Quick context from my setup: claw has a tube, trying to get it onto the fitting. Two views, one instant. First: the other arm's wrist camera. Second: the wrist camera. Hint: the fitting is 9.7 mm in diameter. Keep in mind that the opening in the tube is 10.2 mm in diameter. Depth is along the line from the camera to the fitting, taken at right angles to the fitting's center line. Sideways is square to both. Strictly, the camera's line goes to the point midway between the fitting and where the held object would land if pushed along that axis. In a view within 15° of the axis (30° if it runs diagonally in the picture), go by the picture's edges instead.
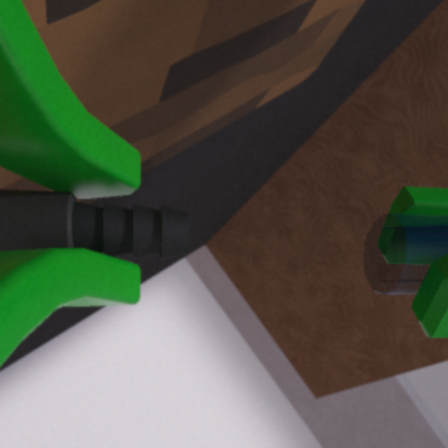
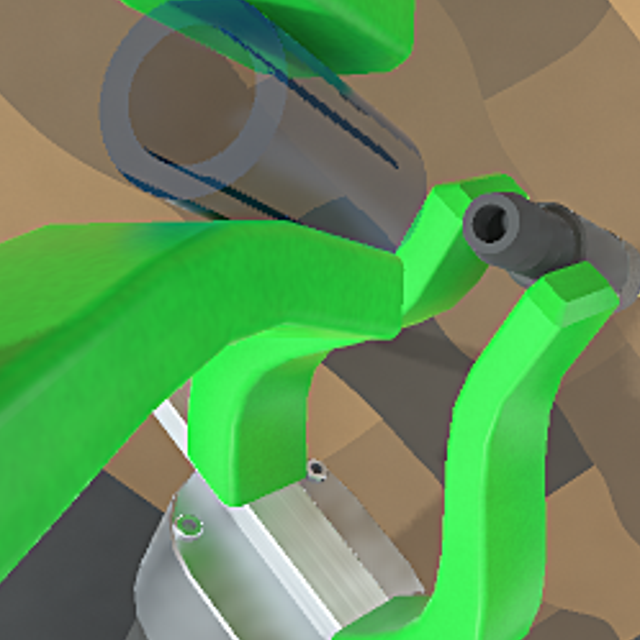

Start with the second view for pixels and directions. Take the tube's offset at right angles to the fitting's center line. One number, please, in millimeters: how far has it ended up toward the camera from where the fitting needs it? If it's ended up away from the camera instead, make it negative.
+2.4 mm

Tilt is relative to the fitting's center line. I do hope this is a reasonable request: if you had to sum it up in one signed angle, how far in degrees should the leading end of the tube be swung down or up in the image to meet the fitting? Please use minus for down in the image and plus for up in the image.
+6°

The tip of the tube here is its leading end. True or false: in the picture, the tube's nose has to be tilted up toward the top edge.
True

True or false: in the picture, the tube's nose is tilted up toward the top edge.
False

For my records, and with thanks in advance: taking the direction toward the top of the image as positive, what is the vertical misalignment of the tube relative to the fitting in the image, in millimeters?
-2.8 mm

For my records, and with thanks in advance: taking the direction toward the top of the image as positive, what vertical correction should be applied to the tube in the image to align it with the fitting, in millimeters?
+2.8 mm

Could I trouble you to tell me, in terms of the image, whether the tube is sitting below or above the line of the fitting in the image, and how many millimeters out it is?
Below, 2.8 mm
